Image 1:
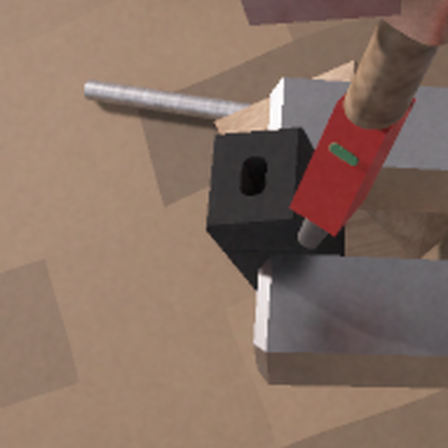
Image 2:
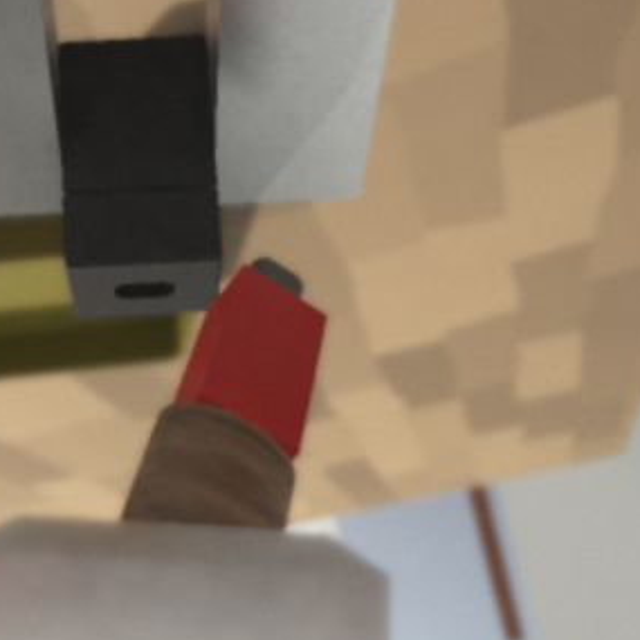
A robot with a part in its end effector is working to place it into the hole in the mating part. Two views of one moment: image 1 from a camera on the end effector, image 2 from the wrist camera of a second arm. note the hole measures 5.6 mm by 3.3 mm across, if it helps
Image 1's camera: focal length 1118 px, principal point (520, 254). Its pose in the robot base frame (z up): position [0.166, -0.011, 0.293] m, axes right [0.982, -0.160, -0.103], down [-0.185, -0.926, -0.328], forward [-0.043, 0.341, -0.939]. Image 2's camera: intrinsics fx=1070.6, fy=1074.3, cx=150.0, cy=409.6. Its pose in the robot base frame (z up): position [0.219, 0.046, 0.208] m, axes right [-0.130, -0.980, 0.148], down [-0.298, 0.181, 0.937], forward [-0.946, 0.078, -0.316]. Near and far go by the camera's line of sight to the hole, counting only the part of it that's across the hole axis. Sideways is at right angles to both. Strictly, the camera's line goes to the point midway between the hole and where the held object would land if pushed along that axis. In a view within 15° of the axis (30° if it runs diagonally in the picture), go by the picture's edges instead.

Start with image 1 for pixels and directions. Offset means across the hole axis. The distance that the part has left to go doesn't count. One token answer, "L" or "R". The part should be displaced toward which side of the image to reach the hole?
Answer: L
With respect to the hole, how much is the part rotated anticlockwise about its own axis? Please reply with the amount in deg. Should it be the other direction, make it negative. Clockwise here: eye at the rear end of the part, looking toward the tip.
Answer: -27
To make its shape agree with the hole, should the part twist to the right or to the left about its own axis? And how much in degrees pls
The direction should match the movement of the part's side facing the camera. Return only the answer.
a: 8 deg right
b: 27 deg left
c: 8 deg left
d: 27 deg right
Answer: d
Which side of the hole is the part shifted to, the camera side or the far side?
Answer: The camera side, 14.1 mm.
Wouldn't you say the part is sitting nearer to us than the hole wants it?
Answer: Yes
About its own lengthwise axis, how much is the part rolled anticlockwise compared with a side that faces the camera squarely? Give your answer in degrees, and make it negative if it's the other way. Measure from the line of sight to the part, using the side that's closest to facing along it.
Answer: -10
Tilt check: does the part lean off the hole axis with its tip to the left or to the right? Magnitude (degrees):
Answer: 36 deg left
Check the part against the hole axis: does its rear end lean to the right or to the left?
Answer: right
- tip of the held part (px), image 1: (312, 235)
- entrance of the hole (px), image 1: (253, 175)
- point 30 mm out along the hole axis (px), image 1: (160, 35)
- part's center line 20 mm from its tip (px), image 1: (369, 118)
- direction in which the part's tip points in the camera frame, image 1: [-0.43, 0.62, 0.66]
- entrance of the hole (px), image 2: (145, 290)
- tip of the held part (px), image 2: (276, 276)
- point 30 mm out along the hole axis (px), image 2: (161, 619)
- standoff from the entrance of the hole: 3.5 mm
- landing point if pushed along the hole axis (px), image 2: (272, 238)
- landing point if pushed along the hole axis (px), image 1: (320, 248)
